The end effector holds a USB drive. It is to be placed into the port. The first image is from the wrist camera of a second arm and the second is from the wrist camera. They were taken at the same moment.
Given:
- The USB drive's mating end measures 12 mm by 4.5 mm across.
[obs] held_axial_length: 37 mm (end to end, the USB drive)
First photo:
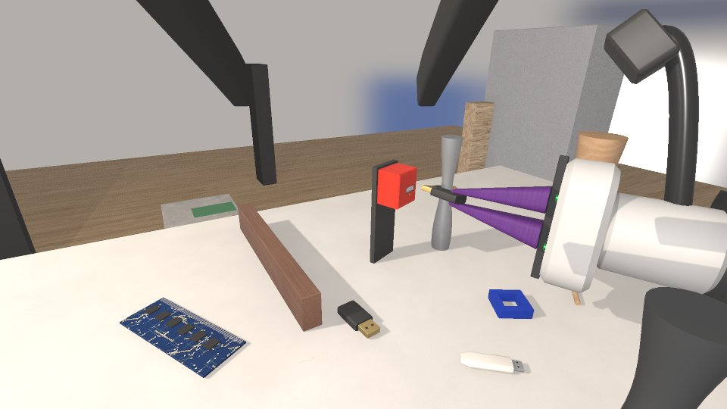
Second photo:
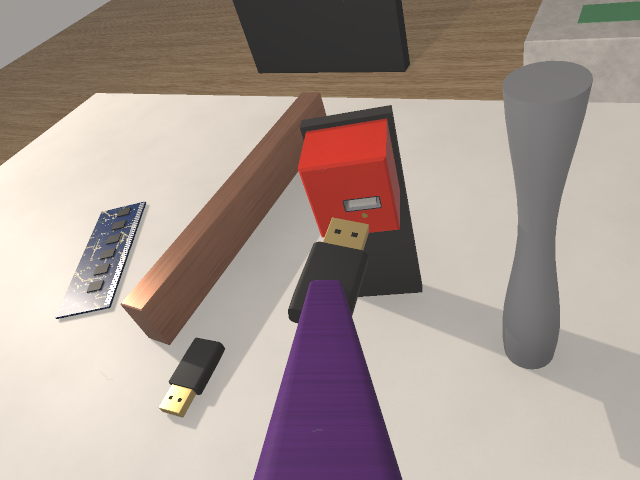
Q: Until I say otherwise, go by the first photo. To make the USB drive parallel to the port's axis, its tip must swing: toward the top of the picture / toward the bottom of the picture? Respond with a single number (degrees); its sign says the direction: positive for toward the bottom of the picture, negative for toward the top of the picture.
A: 4

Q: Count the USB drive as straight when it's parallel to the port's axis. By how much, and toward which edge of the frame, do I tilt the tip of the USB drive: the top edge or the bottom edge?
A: 4° toward the bottom edge

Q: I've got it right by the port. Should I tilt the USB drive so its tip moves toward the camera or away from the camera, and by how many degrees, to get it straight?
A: Tip toward the camera, 10°

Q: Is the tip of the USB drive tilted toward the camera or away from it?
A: away

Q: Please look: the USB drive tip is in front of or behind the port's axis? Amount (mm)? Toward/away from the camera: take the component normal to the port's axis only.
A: In front, 3.9 mm

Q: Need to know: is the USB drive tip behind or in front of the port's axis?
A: In front

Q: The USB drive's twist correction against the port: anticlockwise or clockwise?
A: The twist correction is anticlockwise.

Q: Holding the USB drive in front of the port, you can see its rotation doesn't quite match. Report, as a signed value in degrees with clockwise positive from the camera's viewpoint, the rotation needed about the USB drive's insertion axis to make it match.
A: -14 degrees

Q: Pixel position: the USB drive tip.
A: (425,187)

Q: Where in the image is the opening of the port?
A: (409,188)

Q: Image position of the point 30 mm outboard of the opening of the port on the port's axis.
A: (439,196)

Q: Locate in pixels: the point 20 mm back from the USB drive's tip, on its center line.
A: (443,193)

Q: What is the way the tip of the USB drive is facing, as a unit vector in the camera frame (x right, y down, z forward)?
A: [-0.65, -0.30, 0.70]

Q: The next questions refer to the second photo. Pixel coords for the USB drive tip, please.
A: (350,225)

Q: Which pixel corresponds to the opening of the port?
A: (362,204)

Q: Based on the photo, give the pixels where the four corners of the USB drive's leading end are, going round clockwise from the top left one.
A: (332,216), (369,223), (368,233), (332,226)

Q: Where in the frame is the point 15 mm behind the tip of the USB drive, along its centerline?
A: (338,260)

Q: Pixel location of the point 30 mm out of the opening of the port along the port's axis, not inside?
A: (357,268)

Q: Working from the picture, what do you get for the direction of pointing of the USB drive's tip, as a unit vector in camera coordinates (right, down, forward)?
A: [0.28, -0.72, 0.64]

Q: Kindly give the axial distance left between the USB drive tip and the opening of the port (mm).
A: 16.8 mm

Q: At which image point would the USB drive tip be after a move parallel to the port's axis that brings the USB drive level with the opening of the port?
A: (353,191)

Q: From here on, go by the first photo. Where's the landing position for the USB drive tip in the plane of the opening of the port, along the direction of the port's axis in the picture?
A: (409,183)

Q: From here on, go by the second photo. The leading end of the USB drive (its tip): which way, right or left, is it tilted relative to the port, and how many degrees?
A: Right, 10°

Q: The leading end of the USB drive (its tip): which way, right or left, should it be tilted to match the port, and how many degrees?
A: Left, 10°

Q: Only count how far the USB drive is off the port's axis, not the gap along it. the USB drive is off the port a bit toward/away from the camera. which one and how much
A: toward, 5.4 mm
